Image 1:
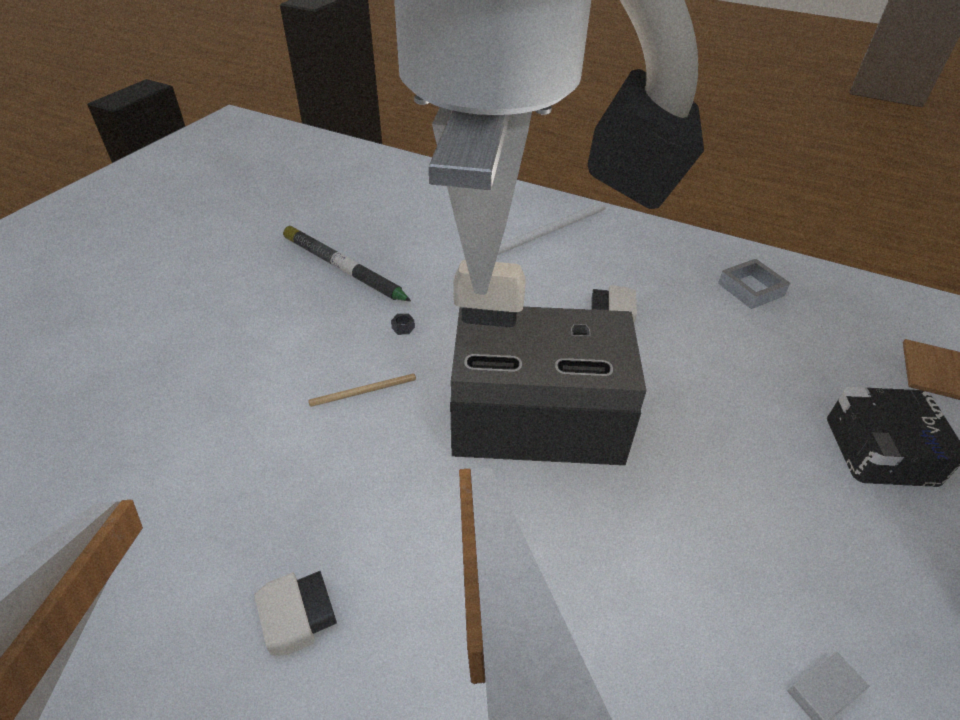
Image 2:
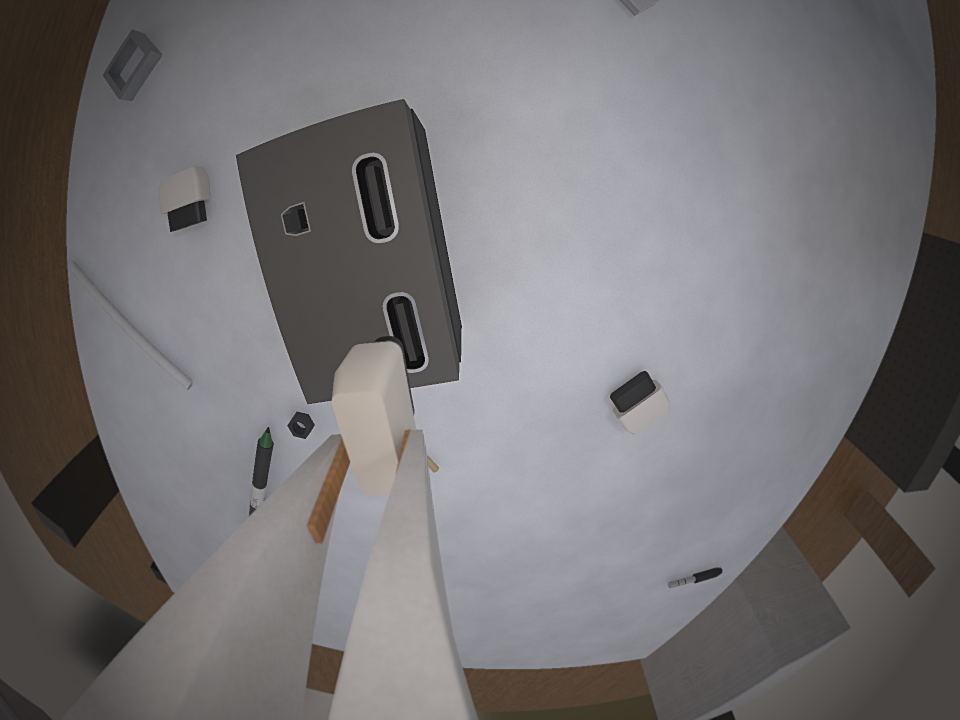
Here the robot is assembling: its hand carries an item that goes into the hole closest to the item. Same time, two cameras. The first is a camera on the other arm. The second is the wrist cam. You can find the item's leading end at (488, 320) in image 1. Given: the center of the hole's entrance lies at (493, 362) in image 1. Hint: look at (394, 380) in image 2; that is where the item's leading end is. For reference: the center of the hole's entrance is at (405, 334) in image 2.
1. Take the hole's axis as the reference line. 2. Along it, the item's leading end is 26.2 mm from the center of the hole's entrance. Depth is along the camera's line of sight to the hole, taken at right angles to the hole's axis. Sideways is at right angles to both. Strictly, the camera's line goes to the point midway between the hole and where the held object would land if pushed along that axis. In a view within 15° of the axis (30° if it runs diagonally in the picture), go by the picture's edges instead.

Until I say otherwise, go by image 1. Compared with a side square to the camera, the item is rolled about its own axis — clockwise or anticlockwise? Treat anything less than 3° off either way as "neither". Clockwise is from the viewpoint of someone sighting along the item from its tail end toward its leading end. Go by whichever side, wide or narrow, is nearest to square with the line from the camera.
Clockwise
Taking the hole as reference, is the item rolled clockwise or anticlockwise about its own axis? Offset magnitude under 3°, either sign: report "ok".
Clockwise
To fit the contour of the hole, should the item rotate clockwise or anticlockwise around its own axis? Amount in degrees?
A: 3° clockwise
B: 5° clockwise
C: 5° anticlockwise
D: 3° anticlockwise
C
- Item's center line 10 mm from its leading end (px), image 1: (489, 302)
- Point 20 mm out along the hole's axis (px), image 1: (494, 331)
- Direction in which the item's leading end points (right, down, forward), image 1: [-0.01, 0.73, 0.69]
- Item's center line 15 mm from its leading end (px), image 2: (382, 412)
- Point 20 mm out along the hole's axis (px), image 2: (395, 360)
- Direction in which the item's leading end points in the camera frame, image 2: [-0.03, -0.42, 0.91]
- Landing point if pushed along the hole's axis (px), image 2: (408, 342)
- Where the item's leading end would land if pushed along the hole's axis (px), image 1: (487, 362)
